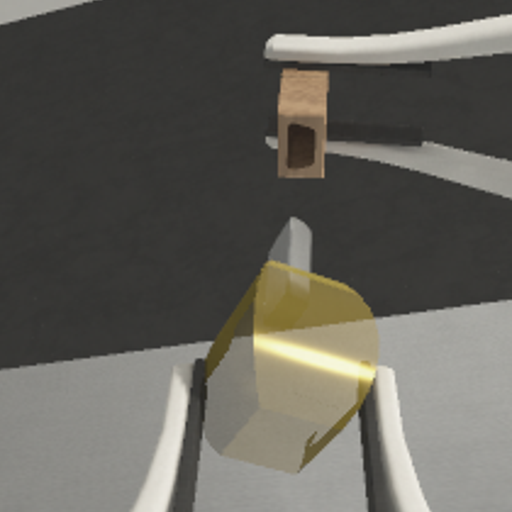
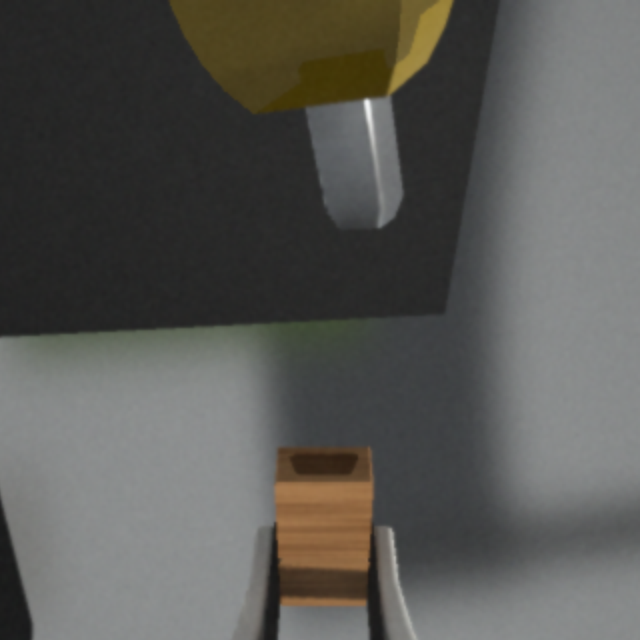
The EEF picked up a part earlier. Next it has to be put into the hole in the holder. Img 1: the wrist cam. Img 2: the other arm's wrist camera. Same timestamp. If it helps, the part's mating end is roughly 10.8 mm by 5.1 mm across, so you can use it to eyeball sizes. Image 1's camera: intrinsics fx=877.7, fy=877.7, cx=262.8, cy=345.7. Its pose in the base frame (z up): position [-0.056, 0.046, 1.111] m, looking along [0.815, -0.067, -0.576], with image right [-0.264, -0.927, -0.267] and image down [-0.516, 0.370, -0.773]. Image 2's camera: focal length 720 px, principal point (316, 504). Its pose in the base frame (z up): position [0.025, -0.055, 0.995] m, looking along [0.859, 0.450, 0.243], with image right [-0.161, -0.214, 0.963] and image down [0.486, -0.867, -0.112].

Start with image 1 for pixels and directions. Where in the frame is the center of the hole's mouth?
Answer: (301, 147)

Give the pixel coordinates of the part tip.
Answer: (292, 232)

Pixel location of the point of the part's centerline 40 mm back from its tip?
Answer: (281, 410)

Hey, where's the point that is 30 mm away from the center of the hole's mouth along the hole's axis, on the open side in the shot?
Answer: (295, 221)

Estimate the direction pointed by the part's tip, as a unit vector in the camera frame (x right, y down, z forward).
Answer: [0.06, -0.81, 0.58]

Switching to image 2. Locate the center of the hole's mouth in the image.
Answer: (323, 463)

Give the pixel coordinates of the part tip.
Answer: (363, 223)

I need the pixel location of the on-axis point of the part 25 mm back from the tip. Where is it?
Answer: (327, 8)

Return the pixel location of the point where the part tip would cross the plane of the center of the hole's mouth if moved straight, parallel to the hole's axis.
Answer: (354, 462)

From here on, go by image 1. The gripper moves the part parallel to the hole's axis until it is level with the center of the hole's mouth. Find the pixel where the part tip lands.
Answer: (300, 125)

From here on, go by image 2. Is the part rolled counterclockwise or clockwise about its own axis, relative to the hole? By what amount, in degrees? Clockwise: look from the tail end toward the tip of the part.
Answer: clockwise, 24 degrees

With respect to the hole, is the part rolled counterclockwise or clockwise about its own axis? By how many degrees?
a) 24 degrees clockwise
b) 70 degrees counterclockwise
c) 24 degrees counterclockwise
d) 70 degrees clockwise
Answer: a

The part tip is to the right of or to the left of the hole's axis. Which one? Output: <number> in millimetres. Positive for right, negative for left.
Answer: 5.4

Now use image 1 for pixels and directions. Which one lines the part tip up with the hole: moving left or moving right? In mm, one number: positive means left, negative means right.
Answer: -0.6
